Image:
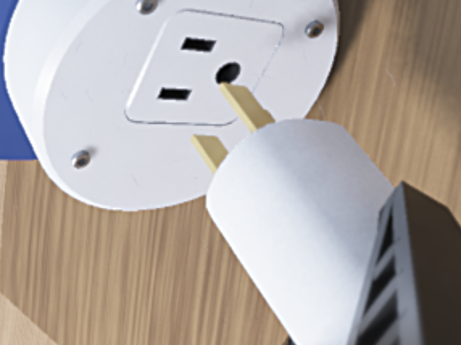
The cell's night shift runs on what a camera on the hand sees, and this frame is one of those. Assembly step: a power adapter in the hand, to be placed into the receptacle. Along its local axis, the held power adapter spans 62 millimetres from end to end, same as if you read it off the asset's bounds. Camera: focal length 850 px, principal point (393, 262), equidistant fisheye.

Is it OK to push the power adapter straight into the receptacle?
Not yet. Twist the power adapter 3 degrees anticlockwise, as seen from its back end. Then push it straight in.
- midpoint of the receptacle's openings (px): (206, 71)
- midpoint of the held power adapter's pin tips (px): (236, 114)
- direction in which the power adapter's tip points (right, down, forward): [-0.56, -0.71, 0.42]
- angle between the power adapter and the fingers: 44 degrees
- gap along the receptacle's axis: 14.6 mm
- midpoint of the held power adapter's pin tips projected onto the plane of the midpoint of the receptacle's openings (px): (205, 71)
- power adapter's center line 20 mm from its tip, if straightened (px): (285, 180)
